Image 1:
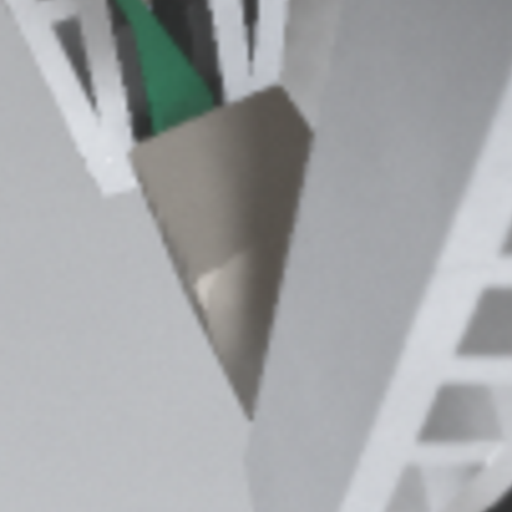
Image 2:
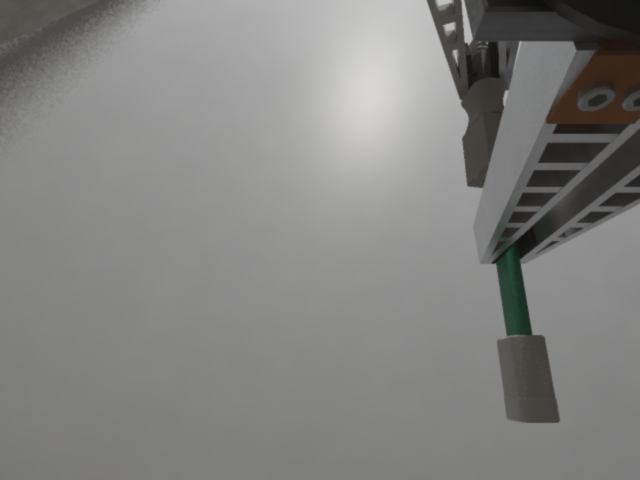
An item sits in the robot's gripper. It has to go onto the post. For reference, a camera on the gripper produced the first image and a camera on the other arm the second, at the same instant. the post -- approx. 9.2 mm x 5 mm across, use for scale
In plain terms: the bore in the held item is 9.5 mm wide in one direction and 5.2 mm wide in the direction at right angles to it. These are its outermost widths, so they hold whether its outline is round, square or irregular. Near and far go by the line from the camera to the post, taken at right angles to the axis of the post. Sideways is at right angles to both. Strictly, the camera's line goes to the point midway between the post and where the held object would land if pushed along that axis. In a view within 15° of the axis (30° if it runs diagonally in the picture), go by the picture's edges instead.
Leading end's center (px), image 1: (232, 194)
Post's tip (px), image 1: (193, 139)
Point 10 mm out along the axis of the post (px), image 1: (224, 183)
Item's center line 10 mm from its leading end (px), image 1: (264, 248)
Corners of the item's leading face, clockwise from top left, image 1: (123, 148), (280, 78), (338, 238), (187, 301)
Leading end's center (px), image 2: (494, 177)
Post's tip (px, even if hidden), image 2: (499, 206)
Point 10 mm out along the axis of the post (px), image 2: (495, 182)
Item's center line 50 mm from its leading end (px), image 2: (480, 77)
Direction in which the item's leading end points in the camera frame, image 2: [-0.03, 0.93, -0.36]
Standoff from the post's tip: 12.3 mm
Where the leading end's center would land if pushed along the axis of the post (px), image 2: (499, 206)
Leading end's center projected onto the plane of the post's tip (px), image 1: (193, 138)
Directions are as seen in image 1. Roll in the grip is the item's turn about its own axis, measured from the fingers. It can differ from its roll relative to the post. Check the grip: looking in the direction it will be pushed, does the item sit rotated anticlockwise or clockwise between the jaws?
It sits rotated anticlockwise between the jaws.
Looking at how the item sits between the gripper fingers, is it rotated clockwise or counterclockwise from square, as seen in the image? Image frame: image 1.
Counterclockwise
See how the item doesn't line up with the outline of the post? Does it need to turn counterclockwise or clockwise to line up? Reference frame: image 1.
clockwise
